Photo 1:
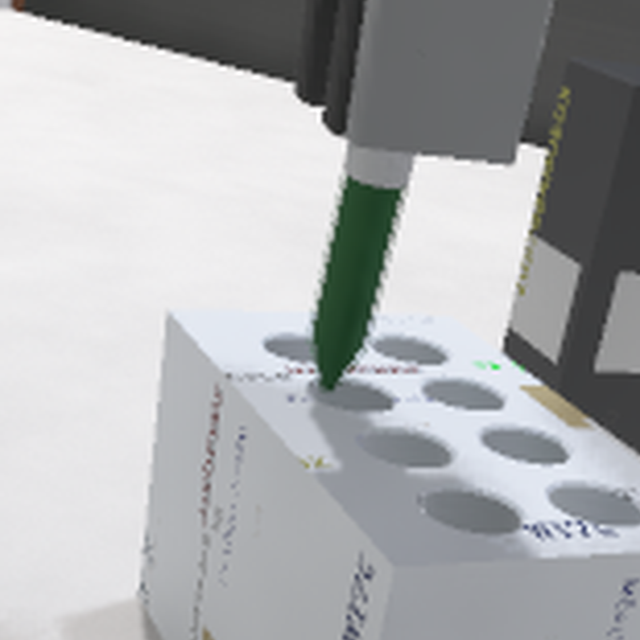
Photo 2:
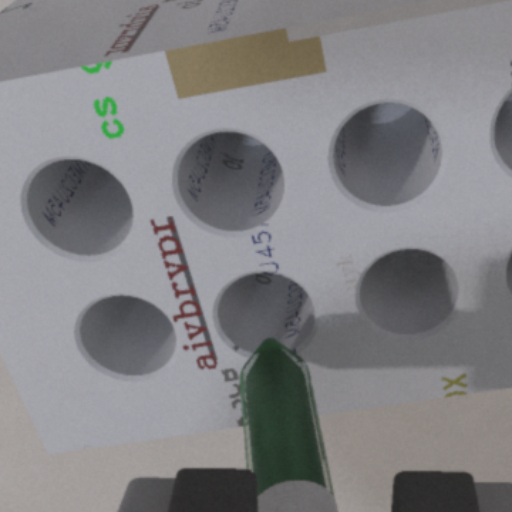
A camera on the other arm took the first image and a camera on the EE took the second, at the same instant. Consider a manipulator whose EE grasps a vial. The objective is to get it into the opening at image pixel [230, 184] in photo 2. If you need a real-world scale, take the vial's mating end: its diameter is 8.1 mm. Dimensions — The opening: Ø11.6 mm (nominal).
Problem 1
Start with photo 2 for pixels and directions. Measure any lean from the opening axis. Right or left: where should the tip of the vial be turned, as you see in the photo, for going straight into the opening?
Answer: right

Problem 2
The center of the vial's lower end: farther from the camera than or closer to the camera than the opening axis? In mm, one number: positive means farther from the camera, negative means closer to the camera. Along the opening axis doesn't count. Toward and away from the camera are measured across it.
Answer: 19.5

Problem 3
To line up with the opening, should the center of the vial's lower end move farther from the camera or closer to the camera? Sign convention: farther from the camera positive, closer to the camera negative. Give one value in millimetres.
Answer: -19.5

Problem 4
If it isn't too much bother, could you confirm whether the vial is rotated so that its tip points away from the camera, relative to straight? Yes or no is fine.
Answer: Yes

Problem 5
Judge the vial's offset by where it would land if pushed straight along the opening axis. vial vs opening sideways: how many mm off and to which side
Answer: 7.3 mm, right

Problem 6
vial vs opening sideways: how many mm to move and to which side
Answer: 7.3 mm, left

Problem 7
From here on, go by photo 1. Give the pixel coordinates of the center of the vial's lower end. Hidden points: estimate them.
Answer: (326, 391)

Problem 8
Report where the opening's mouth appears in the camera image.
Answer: (463, 393)

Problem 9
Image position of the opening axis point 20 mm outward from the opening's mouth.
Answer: (494, 251)

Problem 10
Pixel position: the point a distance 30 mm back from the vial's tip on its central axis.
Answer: (376, 171)

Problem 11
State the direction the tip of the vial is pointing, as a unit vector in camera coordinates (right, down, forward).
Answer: [-0.20, 0.78, 0.59]

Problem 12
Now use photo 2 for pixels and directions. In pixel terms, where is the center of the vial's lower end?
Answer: (270, 344)

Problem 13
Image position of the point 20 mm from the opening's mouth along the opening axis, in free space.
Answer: (208, 275)

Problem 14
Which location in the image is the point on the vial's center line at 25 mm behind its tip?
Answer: (289, 481)

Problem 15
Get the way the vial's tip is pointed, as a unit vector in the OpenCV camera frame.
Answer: [-0.14, -0.54, 0.83]

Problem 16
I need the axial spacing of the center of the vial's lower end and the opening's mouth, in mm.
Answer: 0.3 mm

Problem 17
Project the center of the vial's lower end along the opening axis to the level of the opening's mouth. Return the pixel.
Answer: (270, 343)

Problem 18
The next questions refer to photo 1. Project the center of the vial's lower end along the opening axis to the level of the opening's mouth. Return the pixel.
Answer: (325, 393)
